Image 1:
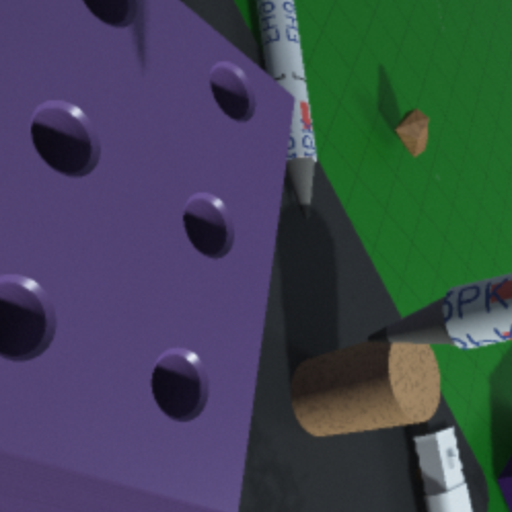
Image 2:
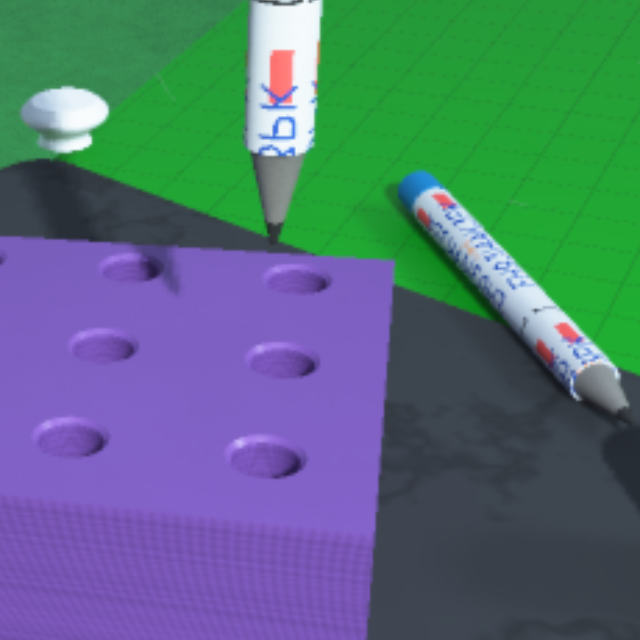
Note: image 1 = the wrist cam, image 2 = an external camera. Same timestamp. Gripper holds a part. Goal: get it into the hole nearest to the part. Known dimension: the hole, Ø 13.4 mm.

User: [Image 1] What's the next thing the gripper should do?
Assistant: It's lined up and straight, so slide it straight in.
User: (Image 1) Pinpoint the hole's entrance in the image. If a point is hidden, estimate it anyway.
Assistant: (181, 384)
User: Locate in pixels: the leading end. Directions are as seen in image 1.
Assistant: (369, 338)
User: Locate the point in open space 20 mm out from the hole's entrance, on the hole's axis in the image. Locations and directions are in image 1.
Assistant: (259, 366)
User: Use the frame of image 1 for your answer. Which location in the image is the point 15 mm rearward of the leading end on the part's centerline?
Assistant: (436, 323)
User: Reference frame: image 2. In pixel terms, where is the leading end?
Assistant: (273, 243)
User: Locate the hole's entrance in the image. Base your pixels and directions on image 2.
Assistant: (265, 456)
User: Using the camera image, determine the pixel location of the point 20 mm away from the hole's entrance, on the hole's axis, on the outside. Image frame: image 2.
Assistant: (269, 368)
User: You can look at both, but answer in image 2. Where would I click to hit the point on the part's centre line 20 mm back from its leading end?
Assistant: (278, 143)
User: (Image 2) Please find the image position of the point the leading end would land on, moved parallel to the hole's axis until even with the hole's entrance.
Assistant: (264, 455)
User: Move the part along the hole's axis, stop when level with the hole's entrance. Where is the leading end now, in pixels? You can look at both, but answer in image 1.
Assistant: (180, 383)
